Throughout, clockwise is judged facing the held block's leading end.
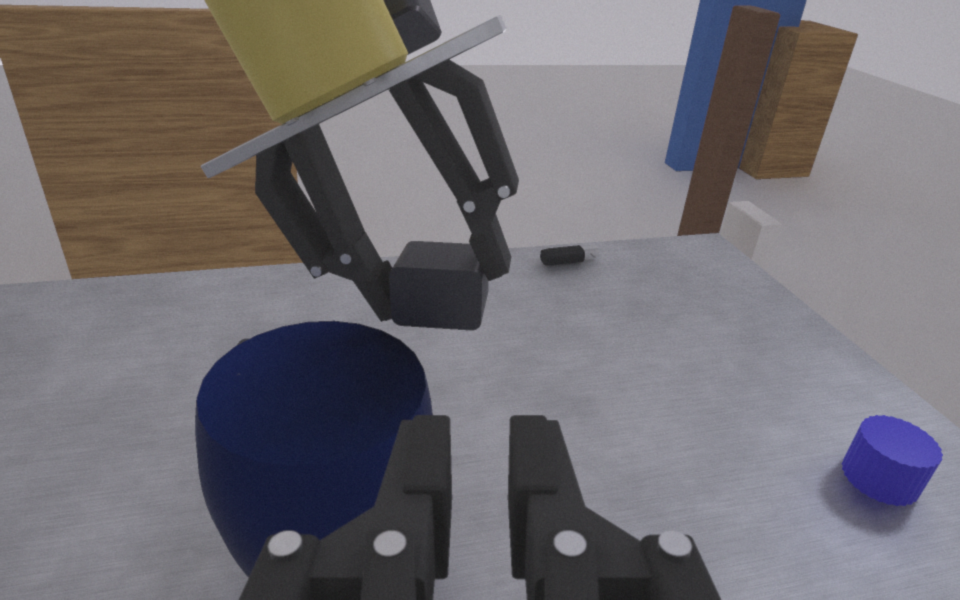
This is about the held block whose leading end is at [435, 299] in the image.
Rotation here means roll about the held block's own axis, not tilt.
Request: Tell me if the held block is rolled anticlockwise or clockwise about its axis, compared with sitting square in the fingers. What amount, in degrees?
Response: Clockwise, 26°
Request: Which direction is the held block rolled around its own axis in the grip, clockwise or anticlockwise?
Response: Clockwise
